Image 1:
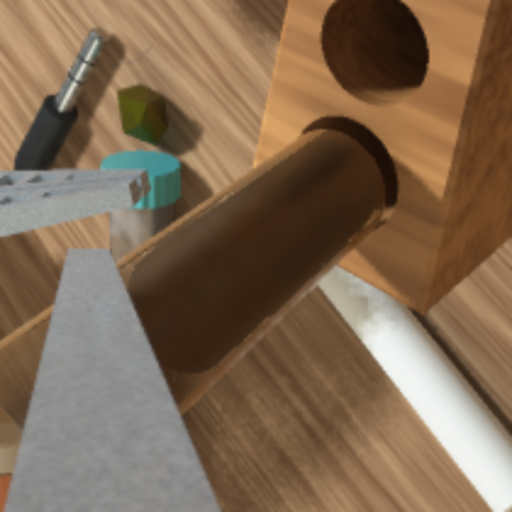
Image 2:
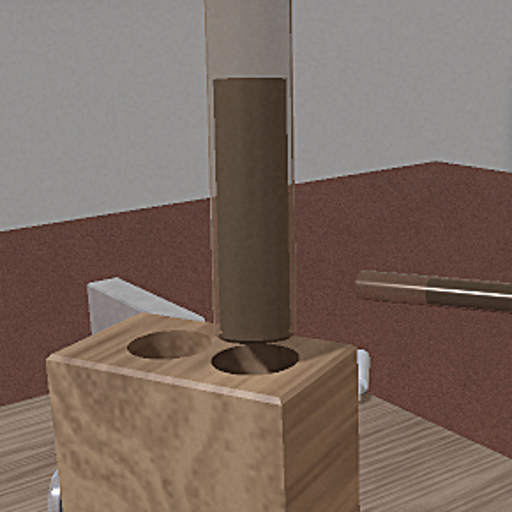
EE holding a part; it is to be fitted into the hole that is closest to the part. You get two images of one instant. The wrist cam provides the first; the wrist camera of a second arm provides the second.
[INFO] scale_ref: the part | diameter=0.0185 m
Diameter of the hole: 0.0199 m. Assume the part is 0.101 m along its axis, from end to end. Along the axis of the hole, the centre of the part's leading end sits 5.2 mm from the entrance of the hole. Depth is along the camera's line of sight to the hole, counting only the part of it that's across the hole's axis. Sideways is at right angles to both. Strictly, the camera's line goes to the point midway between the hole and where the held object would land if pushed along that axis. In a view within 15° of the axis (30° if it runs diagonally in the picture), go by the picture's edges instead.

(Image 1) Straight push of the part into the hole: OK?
No. Swing the part's rear end 3° up in the image and 6° away from the camera, pivoting on its tip. Shift the part 1 mm away from the camera. Then push it straight in.

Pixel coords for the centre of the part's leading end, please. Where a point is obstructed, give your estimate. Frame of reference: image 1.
(334, 183)

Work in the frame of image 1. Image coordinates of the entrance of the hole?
(344, 174)

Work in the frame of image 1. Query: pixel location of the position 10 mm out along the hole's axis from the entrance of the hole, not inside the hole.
(316, 190)

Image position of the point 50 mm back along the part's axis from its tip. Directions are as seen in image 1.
(199, 293)

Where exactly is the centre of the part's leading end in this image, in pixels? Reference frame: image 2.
(255, 335)

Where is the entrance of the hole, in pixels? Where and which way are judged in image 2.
(255, 358)

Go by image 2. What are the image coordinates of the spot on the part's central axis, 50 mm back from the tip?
(250, 108)

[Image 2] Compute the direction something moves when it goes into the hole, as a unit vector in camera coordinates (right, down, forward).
[0.03, 0.96, 0.28]

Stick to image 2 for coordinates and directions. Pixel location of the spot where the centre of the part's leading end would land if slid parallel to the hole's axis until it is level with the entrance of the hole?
(256, 357)

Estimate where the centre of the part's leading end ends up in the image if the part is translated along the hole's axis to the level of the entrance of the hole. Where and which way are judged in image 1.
(348, 174)
